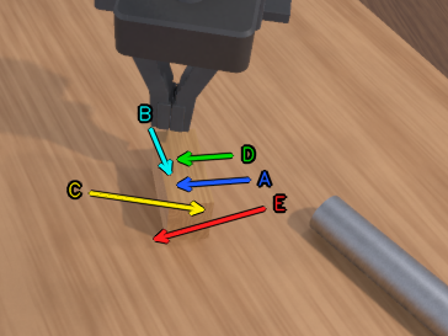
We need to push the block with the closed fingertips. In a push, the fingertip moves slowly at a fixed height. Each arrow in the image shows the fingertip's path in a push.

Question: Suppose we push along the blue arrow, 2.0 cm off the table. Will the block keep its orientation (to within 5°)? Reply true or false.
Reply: false
